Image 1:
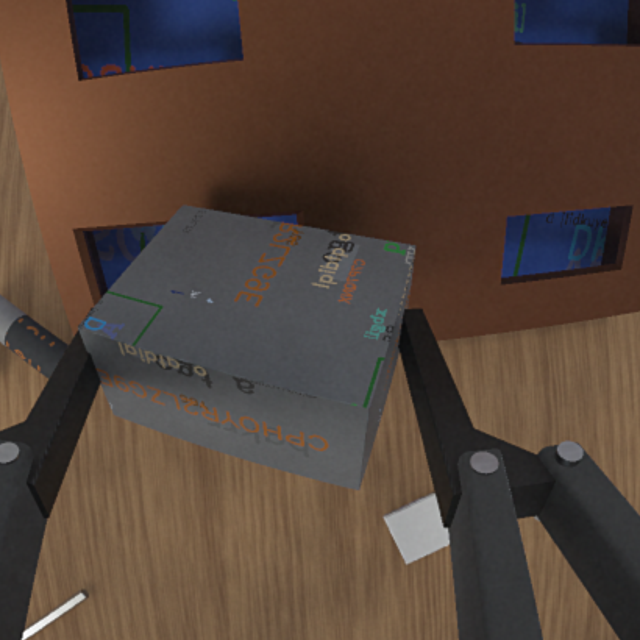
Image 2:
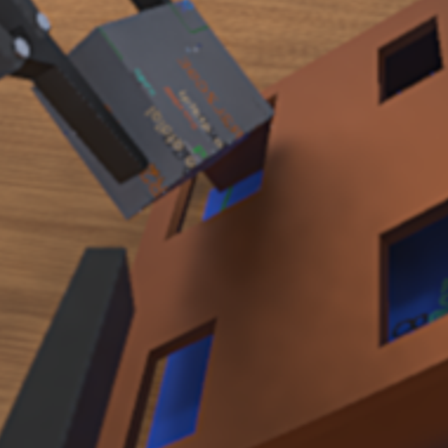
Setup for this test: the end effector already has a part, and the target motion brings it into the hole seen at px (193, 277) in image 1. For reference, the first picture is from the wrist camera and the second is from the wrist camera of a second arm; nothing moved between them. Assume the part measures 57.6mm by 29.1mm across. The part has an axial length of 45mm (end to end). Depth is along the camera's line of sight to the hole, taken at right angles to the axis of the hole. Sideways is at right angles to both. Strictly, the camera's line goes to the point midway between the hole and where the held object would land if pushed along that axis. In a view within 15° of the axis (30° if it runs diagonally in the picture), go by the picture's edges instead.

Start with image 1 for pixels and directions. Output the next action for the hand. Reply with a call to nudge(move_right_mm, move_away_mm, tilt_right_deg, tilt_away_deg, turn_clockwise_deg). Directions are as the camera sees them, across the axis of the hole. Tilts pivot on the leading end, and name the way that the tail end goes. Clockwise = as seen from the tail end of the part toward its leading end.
nudge(-25.9, 14.8, 17, -13, -5)

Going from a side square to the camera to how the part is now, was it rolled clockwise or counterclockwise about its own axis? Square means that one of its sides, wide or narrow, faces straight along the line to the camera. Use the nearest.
Counterclockwise
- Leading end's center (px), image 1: [294, 272]
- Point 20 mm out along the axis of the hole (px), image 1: [181, 318]
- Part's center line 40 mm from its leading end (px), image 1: [228, 395]
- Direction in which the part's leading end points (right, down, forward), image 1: [0.32, -0.53, 0.78]
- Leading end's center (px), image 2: [205, 164]
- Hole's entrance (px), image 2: [224, 162]
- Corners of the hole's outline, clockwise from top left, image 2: [198, 140], [272, 97], [255, 188], [169, 235]
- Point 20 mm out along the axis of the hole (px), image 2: [187, 115]
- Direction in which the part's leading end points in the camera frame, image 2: [0.61, 0.79, -0.02]
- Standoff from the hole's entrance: 14 mm
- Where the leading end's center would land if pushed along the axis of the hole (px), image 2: [233, 198]
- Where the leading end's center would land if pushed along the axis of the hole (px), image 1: [294, 245]

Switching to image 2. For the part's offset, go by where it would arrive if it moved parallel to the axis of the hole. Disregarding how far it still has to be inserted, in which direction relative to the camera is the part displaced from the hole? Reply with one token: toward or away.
toward

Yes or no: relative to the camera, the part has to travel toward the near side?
No
